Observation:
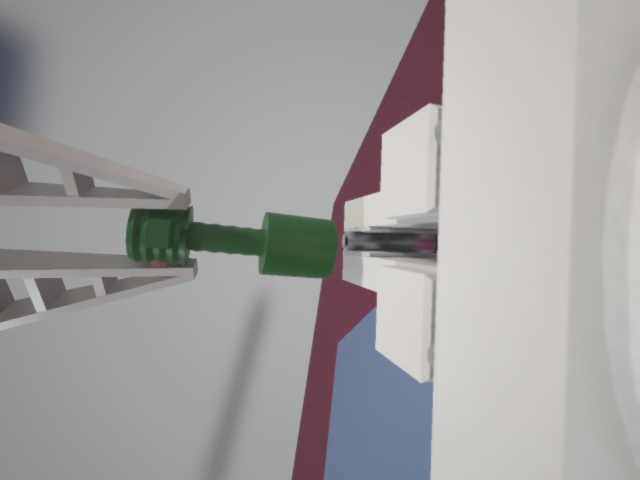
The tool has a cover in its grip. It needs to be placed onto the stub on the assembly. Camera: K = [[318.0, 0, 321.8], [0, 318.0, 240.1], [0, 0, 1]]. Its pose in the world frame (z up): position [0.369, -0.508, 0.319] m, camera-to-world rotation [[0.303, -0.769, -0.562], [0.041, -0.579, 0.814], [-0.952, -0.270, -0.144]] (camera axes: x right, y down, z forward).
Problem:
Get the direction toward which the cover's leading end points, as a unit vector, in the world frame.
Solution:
[0.04, 0.22, -0.97]
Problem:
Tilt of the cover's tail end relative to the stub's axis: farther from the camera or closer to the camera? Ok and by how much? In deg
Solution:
8.9° closer
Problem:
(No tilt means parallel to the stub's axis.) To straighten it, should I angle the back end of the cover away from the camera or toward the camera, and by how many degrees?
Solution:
Away from the camera, 8.9 degrees
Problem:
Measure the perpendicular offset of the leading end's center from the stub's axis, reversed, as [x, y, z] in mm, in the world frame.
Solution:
[-1.0, 5.8, 0.7]
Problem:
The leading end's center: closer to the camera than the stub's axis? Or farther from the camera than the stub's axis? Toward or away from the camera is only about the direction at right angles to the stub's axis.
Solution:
closer
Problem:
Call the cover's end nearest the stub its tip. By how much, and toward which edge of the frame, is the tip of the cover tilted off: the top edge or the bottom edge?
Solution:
4.0° toward the bottom edge
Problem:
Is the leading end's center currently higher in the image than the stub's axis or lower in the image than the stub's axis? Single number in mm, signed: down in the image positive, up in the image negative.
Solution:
2.8
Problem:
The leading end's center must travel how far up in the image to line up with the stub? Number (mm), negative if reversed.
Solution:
2.8
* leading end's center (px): (327, 249)
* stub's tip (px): (343, 240)
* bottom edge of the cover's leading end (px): (324, 278)
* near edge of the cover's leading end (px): (337, 250)
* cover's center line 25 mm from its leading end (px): (243, 241)
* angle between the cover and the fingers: 9.7°
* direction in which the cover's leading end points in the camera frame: [0.95, 0.10, 0.30]
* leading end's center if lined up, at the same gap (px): (325, 240)
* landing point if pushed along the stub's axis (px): (347, 249)
